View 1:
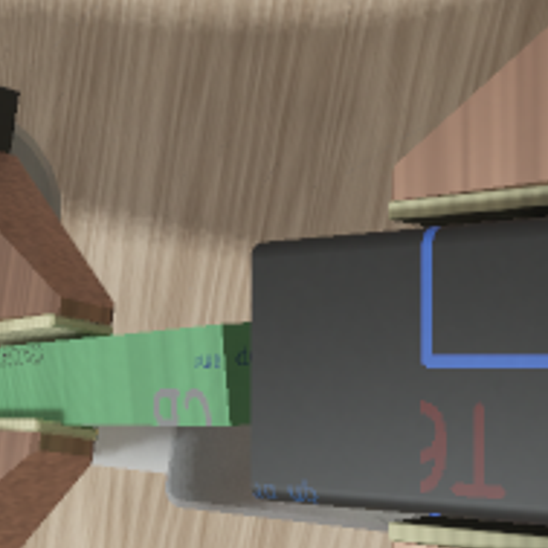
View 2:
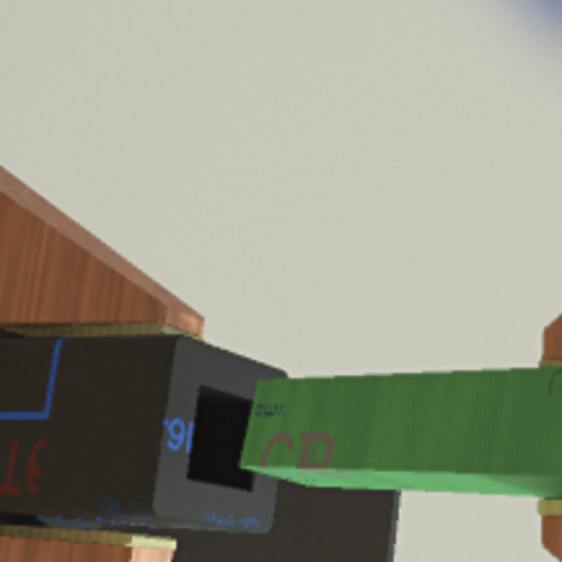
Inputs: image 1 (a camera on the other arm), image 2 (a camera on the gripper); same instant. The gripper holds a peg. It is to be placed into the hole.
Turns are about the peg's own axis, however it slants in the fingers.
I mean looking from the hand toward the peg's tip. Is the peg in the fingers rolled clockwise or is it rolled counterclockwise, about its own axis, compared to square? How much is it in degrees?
14 degrees clockwise
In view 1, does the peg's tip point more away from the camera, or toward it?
Toward
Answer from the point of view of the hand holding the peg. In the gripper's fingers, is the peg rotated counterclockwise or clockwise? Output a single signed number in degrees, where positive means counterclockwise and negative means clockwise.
-14
